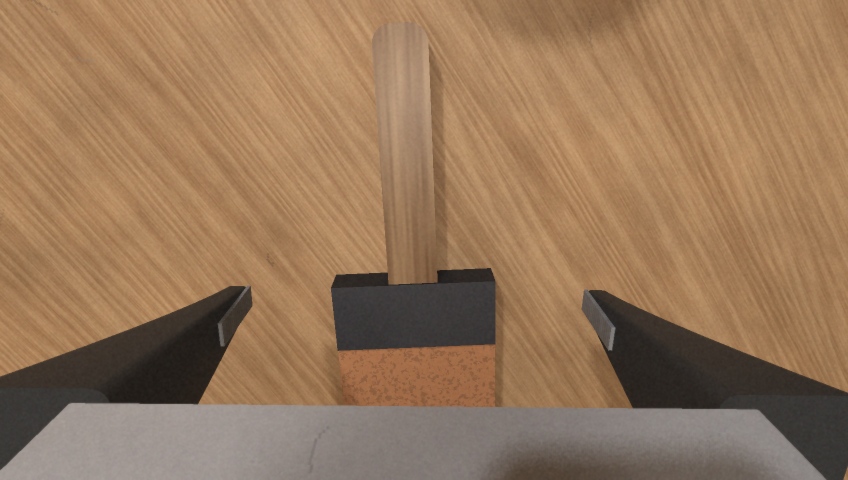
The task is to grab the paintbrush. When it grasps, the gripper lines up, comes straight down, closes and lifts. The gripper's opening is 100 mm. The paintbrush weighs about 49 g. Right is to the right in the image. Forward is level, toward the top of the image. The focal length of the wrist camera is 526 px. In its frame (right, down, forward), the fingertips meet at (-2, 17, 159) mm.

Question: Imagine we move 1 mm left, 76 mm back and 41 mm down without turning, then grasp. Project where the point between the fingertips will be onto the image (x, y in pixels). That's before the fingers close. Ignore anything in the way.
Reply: (416, 420)

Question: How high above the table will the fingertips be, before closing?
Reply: 3 mm

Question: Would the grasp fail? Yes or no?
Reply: No

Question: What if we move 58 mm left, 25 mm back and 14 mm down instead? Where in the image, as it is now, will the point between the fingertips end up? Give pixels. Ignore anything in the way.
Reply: (248, 348)

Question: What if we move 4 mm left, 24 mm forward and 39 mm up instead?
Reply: (395, 272)

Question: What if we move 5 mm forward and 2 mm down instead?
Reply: (417, 278)

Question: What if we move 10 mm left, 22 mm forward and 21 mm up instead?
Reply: (378, 250)

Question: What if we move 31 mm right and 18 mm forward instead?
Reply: (522, 241)

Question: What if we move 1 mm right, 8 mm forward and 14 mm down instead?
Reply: (420, 257)

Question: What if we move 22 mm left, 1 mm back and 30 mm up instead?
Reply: (329, 354)
